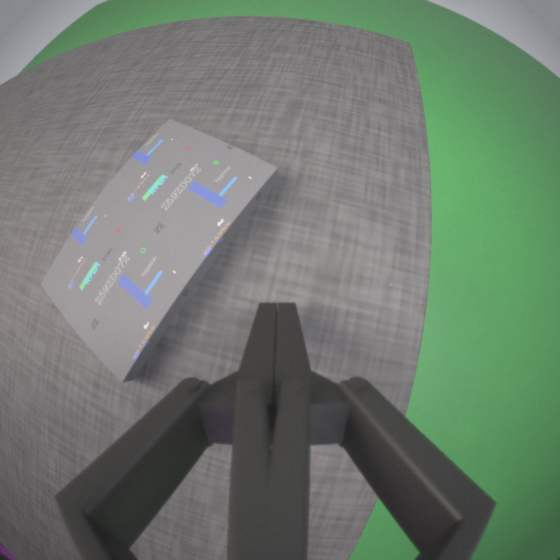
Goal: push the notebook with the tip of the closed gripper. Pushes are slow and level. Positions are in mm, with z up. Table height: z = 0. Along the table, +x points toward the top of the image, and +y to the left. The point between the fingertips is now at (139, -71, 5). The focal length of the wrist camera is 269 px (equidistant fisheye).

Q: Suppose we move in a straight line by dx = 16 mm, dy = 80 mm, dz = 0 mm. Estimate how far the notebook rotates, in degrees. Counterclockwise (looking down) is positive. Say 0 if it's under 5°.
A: -27

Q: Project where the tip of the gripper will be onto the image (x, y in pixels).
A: (126, 284)

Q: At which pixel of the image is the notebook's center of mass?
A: (143, 230)
